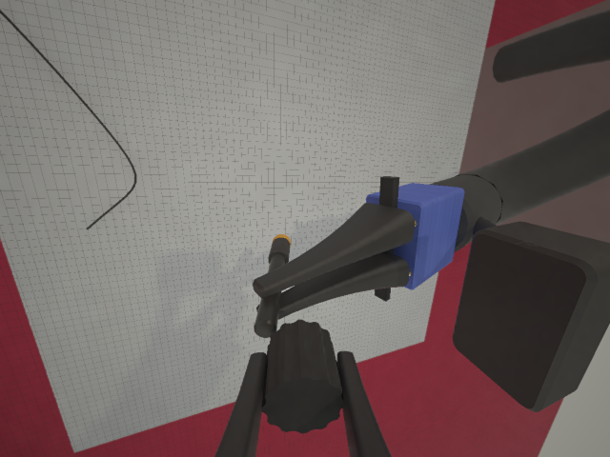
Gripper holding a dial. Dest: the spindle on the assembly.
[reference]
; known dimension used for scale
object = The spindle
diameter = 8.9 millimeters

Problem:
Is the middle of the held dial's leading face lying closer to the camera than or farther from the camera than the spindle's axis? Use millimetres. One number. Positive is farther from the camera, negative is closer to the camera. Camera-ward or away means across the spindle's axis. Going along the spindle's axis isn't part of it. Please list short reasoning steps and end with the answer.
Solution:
Leading end at (300, 345), spindle at (265, 330)
Gap along the axis ≈ 3.3 mm
Pushed straight on, it lands at (300, 338)
Its miss has a component of 5.3 px farther from the camera
Scale that way ≈ 2.02 px/mm
Offset = 5.3 / 2.02 = 2.6 mm
Answer: 2.6
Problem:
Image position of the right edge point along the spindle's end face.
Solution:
(274, 331)
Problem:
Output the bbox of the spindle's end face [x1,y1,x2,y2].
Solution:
[255, 323, 274, 337]
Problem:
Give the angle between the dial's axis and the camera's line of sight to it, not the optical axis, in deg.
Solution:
47°
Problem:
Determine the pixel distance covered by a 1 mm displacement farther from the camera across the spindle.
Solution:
2.0
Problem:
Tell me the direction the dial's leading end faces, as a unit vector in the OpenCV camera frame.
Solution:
[-0.07, -0.35, 0.93]
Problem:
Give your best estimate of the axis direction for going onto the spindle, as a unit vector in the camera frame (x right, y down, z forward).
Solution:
[-0.02, -0.35, 0.94]
